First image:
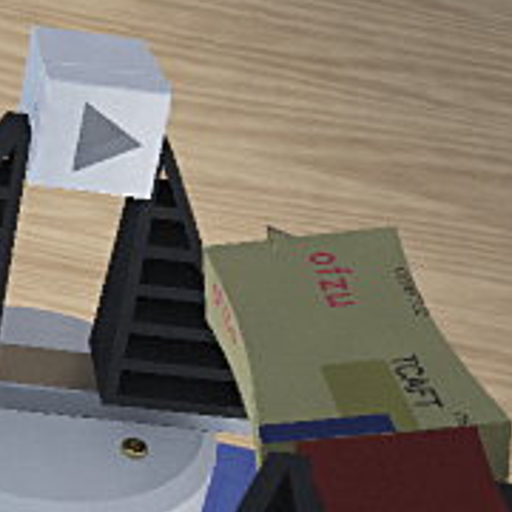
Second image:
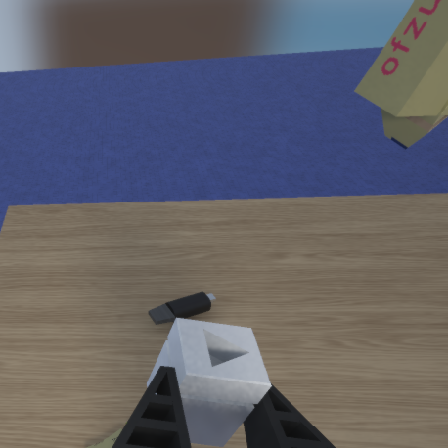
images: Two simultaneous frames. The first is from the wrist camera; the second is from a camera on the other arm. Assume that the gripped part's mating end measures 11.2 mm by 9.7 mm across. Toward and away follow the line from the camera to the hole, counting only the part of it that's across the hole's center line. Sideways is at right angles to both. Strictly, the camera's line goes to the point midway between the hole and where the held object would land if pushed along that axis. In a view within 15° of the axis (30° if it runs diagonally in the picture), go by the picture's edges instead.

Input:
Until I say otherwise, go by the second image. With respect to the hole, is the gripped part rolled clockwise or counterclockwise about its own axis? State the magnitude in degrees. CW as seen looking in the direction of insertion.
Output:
Counterclockwise, 16 degrees
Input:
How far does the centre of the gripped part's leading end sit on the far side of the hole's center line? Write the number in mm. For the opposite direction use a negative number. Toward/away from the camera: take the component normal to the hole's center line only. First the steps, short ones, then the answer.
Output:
The second image: tip at (401, 141), hole at (221, 348)
The first image: tip at (287, 244), hole at (100, 140)
Let g be the gap along the axis, d the offset away from the second image's camera, and s the offset to the right in the second image
s ≈ 7.7 mm
In the second image it looks 50.0 mm out along the axis: 0.73 g + 0.68 d - 0.03 s = 50.0
In the first image it looks 17.5 mm across the axis (right is positive): 0.9 d + 0.44 s = 17.5
Solving: g = 54.2 mm, d = 15.7 mm
=> 15.7
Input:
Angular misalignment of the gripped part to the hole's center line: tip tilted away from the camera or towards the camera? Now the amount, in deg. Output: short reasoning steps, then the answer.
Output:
Tip at (401, 141)
10 mm back along its center line: (439, 86)
If it were straight, that would be at (440, 85)
The difference has a component of 0.9 px towards the camera
At about 1.2 px/mm, that's 0.9 / 1.2 = 0.8 mm
Its back end leans asin(0.8 / 10) = 5° that way, so its tip points away from the camera
=> Away, 5 degrees
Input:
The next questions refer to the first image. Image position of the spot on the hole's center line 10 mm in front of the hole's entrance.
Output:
(108, 162)
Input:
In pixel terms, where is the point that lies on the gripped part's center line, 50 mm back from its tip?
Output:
(396, 507)
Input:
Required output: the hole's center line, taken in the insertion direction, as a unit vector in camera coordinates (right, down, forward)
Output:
[-0.03, -0.42, 0.91]
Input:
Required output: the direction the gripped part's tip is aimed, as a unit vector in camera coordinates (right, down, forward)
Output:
[0.03, -0.46, 0.89]
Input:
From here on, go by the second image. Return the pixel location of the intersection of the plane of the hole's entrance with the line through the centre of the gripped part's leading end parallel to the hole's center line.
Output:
(270, 332)
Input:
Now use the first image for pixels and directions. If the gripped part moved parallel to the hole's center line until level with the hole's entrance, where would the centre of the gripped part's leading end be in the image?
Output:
(201, 103)
